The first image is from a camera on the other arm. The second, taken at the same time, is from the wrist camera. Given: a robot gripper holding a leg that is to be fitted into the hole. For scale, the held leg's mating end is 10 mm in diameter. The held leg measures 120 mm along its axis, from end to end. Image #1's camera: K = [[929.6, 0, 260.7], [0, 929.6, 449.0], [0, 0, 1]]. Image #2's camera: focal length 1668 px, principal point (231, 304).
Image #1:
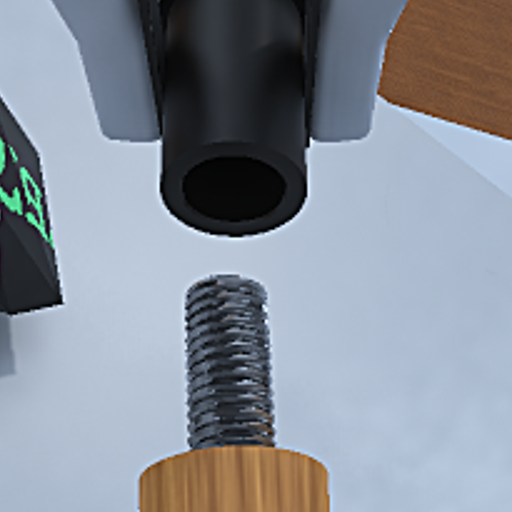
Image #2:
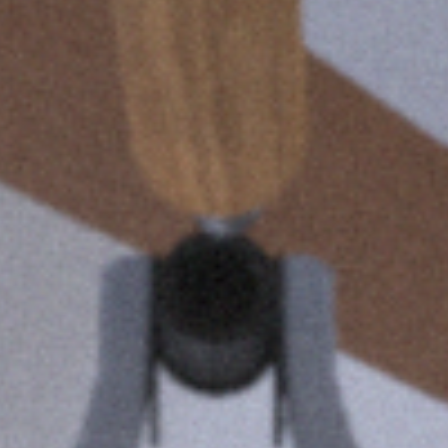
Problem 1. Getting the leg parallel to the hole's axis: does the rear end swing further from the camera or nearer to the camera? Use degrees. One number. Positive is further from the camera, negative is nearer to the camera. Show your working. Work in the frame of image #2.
If it were straight, the leg would be seen about 19° from end-on
It's seen about 20° from end-on
Its rear end leans 20 - 19 = 1° further from the camera, so its tip points nearer to the camera
Final answer: -1
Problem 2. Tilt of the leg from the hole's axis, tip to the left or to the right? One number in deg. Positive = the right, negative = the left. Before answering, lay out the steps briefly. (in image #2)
Tip at (226, 202)
50 mm back along its center line: (211, 40)
If it were straight, that would be at (231, 48)
The difference has a component of 20.0 px to the left
At about 9.58 px/mm, that's 20.0 / 9.58 = 2.1 mm
Its rear end leans asin(2.1 / 50) = 2° that way, so its tip points to the right
Final answer: 2
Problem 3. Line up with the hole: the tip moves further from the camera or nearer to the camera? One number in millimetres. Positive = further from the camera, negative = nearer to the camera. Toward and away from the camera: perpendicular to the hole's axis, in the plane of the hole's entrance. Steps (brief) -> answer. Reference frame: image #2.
Image #2: tip at (226, 202), hole at (217, 285)
Image #1: tip at (225, 295), hole at (233, 192)
Let g be the gap along the axis, d the offset away from image #2's camera, and s the offset to the right in image #2
s ≈ 1.0 mm
In image #2 it looks 11.1 mm out along the axis: 0.27 g + 0.96 d - 0.01 s = 11.1
In image #1 it looks 11.8 mm out along the axis: 0.78 g + 0.62 d + 0.01 s = 11.8
Solving: g = 7.6 mm, d = 9.4 mm
Final answer: -9.4
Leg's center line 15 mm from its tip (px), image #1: (230, 410)
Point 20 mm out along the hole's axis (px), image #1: (233, 347)
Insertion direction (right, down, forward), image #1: [-0.01, -0.92, 0.39]
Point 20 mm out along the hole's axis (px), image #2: (217, 241)
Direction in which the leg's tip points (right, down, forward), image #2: [0.03, 0.28, 0.96]
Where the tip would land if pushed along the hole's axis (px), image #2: (226, 219)
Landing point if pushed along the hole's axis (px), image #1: (226, 242)
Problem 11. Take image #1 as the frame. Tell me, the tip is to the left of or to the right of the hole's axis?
Left
